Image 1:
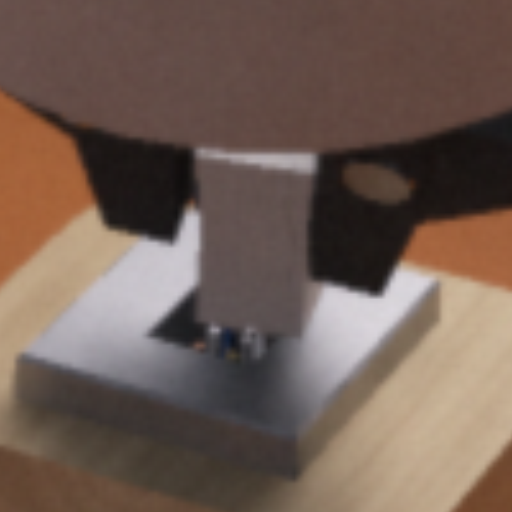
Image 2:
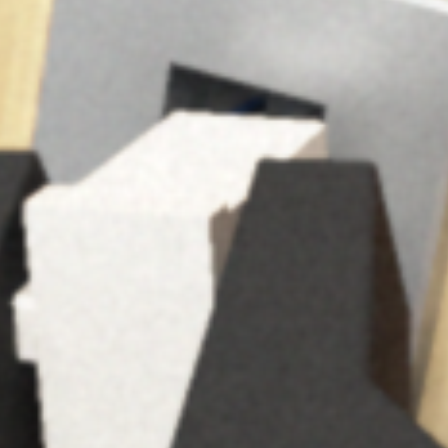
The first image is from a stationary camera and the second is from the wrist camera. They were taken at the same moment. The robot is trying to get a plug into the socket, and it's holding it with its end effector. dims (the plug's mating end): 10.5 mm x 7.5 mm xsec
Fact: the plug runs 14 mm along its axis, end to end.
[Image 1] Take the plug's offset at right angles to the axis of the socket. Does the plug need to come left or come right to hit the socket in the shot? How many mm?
Left, 2.3 mm

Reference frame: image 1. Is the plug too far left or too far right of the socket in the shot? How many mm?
Right, 2.3 mm

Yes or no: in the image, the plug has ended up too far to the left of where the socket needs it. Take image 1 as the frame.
No

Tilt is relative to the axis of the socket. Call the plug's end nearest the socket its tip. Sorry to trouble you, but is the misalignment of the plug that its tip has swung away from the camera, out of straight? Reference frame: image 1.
Yes

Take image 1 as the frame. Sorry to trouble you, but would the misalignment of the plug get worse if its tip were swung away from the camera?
Yes

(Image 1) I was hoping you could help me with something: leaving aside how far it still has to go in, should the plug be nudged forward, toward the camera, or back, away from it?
back

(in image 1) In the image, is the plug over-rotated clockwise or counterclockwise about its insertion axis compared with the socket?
counterclockwise

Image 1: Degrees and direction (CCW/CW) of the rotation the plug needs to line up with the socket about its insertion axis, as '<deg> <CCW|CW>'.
11.6 CW

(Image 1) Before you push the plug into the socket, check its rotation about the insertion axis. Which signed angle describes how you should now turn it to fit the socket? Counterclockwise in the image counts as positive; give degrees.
-11.6°
